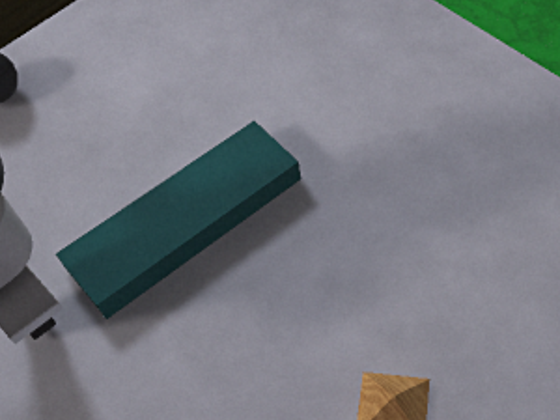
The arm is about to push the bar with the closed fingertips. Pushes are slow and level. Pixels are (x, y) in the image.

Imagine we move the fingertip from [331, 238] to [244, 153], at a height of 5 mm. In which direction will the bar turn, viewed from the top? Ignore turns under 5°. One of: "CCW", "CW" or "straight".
CCW
